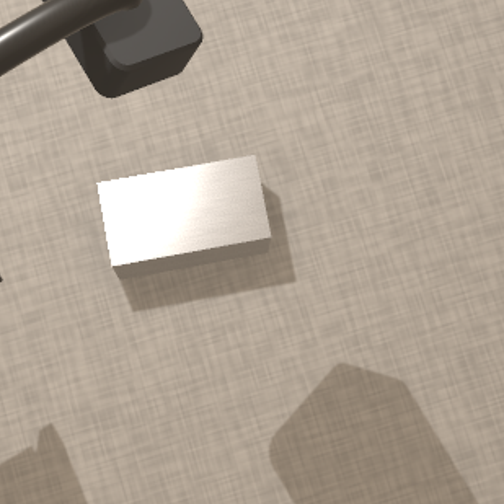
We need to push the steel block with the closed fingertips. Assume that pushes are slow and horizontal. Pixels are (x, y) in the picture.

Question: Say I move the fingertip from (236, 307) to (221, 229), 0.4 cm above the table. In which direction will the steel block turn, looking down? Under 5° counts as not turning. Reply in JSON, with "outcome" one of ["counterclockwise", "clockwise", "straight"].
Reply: {"outcome": "counterclockwise"}

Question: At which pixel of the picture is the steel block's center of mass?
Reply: (185, 219)
